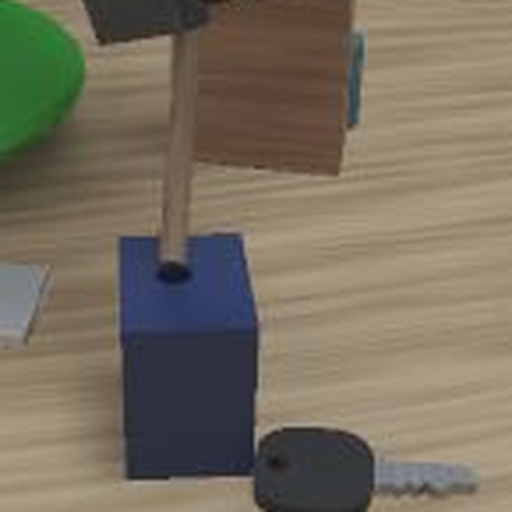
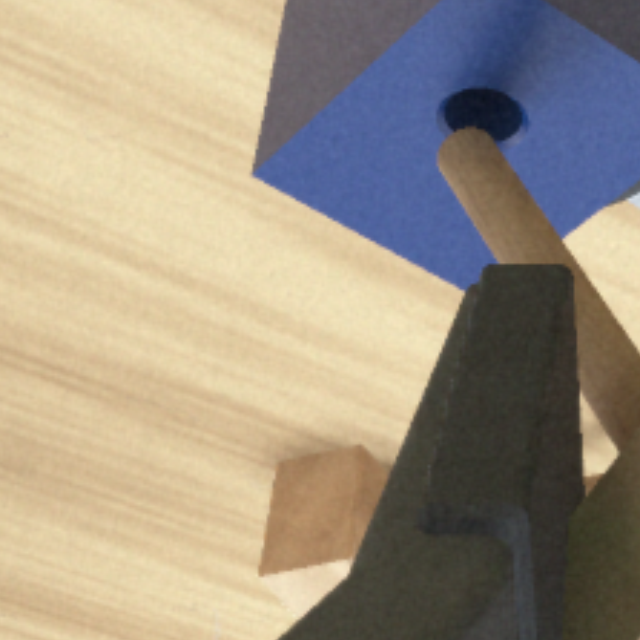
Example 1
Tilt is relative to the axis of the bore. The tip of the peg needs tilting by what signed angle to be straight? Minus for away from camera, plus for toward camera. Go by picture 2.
+21°
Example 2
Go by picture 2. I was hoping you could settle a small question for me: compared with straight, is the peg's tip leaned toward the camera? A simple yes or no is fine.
No
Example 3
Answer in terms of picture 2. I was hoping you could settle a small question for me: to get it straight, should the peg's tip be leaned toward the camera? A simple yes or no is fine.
Yes
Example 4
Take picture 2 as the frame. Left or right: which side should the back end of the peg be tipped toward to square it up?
Left
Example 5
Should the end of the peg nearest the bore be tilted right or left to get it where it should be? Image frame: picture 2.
right
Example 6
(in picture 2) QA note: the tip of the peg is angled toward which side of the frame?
Left
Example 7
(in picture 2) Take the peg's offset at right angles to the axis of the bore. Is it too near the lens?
No
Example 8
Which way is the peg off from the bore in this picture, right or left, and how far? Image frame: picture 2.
Left, 1 mm
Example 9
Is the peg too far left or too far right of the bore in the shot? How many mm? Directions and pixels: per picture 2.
Left, 1 mm
